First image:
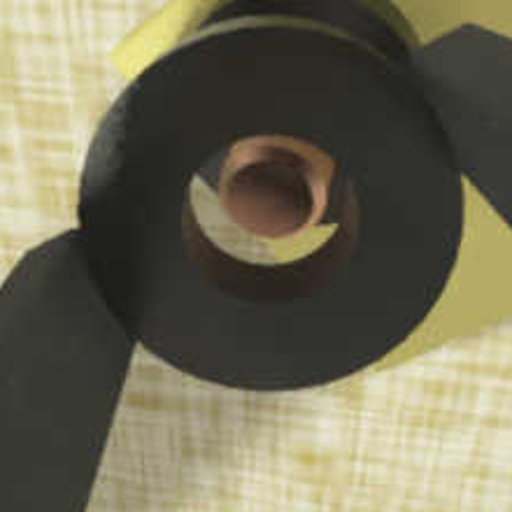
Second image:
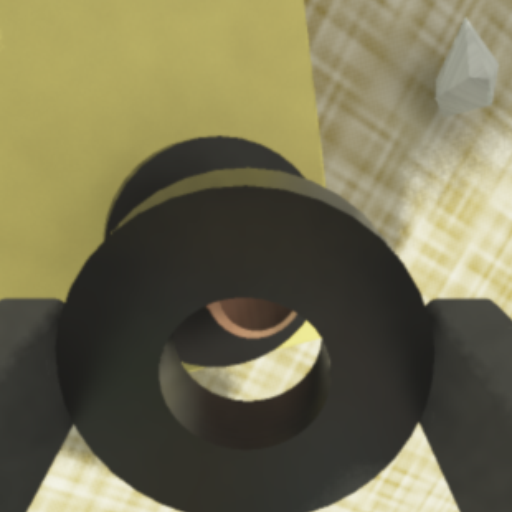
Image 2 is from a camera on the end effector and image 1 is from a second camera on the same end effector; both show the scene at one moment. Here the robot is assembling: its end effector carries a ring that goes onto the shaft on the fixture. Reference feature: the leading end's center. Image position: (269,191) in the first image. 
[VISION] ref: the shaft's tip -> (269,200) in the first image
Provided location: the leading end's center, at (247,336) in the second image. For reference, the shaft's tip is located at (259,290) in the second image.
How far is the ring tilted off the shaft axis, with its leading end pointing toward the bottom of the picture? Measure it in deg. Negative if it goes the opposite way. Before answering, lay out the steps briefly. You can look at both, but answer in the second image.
Leading end at (247,336)
10 mm back along its center line: (246,362)
If it were straight, that would be at (262,354)
The difference has a component of 7.2 px toward the bottom of the picture
At about 5.99 px/mm, that's 7.2 / 5.99 = 1.2 mm
Its tail end leans asin(1.2 / 10) = 7° that way, so its leading end points toward the top of the picture
So: -7
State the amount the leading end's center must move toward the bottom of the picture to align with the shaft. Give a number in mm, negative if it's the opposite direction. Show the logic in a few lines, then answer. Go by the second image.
Leading end at (247,336), shaft at (259,290)
Gap along the axis ≈ 9.3 mm
Pushed straight on, it lands at (235,322)
Its miss has a component of 30.2 px toward the bottom of the picture
Scale that way ≈ 5.2 px/mm
Offset = 30.2 / 5.2 = 5.8 mm
So: -5.8
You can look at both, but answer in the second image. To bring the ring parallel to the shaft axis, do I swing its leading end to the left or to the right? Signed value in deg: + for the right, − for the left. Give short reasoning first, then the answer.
Leading end at (247,336)
10 mm back along its center line: (246,362)
If it were straight, that would be at (262,354)
The difference has a component of 15.7 px to the left
At about 6.18 px/mm, that's 15.7 / 6.18 = 2.5 mm
Its tail end leans asin(2.5 / 10) = 14° that way, so its leading end points to the right
So: -14
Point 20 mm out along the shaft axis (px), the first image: (248,264)
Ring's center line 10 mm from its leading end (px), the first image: (269,210)
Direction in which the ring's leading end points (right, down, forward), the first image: [0.01, -0.32, 0.95]
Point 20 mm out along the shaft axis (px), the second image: (292,318)
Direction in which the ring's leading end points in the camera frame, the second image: [0.00, -0.45, 0.89]
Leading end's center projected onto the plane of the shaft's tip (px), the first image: (277,164)
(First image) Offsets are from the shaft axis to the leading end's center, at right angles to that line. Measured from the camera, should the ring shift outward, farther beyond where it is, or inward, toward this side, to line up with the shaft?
Outward
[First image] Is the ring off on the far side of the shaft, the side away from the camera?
No
